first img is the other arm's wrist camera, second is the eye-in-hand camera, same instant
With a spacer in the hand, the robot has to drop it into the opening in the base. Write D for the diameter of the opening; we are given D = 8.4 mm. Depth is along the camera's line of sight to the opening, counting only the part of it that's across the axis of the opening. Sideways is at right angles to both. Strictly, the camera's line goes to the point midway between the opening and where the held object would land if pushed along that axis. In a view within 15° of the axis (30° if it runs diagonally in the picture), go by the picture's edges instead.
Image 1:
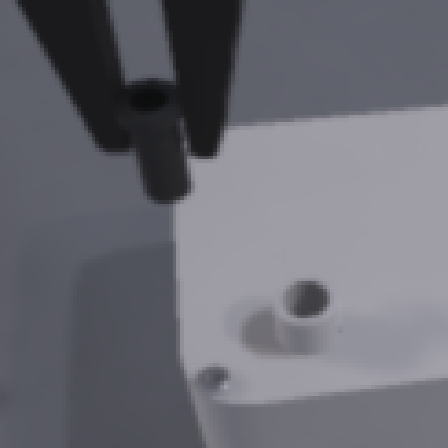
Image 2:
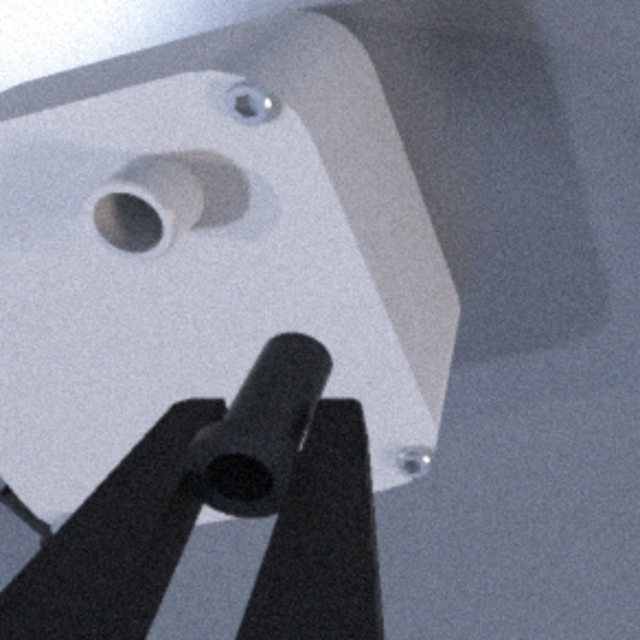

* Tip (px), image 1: (168, 187)
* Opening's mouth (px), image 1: (305, 299)
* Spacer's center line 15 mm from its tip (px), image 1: (151, 112)
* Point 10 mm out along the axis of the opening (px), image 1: (301, 258)
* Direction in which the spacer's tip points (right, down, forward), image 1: [-0.04, 0.60, 0.80]
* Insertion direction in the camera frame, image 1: [-0.03, 0.60, 0.80]
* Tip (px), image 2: (297, 360)
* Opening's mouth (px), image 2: (128, 223)
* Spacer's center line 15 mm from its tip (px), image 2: (248, 460)
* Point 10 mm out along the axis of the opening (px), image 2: (83, 264)
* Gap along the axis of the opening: 14 mm
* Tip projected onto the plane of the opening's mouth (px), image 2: (329, 293)
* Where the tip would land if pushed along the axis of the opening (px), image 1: (183, 247)

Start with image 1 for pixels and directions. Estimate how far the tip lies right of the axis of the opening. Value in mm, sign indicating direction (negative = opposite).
-19

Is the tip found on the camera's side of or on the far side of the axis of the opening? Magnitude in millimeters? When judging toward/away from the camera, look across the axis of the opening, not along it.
Far side, 17 mm

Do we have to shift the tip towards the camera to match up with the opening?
Yes

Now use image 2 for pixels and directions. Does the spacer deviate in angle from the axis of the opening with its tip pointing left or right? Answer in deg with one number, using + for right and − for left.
0

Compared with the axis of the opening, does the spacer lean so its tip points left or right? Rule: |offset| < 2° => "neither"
neither
